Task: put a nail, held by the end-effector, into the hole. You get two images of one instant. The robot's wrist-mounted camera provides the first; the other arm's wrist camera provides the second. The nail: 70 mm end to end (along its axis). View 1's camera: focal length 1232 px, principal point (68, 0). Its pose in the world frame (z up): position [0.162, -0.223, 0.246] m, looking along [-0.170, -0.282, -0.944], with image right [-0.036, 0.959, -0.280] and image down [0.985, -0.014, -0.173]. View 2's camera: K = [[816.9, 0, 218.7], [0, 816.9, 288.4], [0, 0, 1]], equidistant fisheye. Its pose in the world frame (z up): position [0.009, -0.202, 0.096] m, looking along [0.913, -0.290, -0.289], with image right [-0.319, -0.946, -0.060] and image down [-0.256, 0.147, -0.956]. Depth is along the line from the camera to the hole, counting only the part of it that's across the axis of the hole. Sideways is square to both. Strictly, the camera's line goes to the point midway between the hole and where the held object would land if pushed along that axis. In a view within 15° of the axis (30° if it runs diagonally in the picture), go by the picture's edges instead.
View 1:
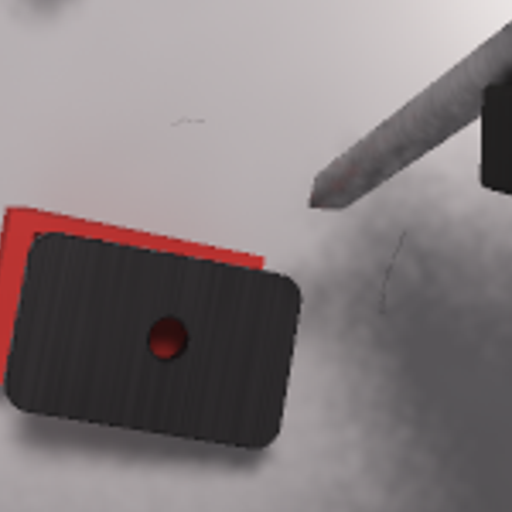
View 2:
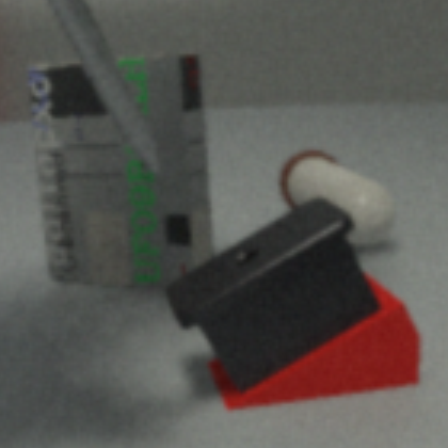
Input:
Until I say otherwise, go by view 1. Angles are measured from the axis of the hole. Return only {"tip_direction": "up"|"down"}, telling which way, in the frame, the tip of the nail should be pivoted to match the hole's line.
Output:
{"tip_direction": "up"}

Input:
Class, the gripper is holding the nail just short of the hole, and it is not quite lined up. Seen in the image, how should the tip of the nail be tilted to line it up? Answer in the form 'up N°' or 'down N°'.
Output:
up 18°

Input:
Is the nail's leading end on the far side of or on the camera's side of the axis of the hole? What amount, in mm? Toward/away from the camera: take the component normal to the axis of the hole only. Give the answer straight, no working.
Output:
Far side, 1.9 mm

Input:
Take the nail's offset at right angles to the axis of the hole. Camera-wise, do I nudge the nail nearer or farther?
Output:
nearer
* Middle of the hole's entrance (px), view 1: (169, 340)
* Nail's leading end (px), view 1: (311, 205)
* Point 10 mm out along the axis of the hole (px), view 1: (186, 351)
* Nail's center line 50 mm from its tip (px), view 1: (485, 77)
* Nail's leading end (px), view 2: (159, 175)
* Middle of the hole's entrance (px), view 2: (245, 257)
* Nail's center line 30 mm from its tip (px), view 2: (88, 42)
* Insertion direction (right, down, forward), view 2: [0.49, 0.81, 0.32]
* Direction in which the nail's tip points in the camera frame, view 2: [0.37, 0.70, 0.61]
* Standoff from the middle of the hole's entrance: 31.1 mm
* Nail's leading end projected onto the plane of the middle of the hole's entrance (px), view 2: (237, 306)
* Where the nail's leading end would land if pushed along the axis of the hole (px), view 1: (242, 191)

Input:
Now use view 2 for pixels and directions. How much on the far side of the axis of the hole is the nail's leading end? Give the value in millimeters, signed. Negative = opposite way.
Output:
-25.3

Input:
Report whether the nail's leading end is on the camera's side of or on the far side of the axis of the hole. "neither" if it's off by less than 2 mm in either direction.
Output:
Camera's side

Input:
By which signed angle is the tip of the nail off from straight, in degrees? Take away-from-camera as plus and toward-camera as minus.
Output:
+18°
